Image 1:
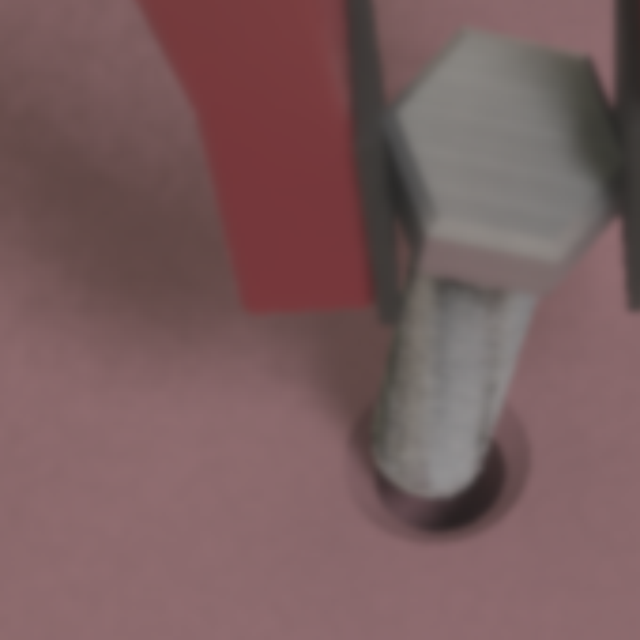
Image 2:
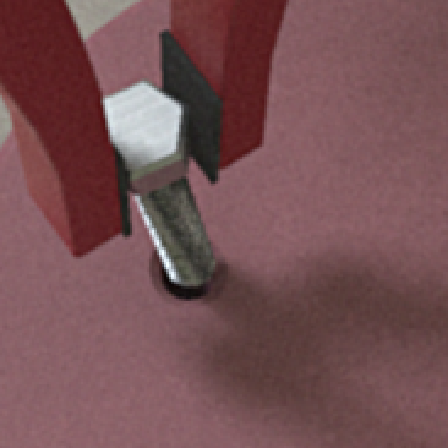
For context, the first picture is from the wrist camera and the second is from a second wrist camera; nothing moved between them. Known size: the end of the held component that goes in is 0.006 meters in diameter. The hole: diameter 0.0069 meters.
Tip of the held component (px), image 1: (428, 443)
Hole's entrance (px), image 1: (437, 459)
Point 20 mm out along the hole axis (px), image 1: (394, 242)
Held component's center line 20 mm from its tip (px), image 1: (471, 285)
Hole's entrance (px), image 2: (188, 270)
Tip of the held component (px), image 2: (192, 264)
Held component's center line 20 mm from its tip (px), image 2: (163, 193)
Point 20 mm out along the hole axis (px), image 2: (205, 205)
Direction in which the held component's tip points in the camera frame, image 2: [0.12, 0.19, 0.97]
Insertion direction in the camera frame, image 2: [-0.13, 0.17, 0.98]
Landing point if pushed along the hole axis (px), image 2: (190, 269)
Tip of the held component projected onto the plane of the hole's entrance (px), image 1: (431, 459)

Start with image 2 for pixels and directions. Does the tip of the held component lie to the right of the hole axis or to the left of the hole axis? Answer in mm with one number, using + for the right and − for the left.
0

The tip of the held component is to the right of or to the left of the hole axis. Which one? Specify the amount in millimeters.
0 mm

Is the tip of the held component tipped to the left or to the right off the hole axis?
Right

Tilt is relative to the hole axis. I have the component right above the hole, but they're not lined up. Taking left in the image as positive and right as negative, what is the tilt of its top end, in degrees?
14.2°

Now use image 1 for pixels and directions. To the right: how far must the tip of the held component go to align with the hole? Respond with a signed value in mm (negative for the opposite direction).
0
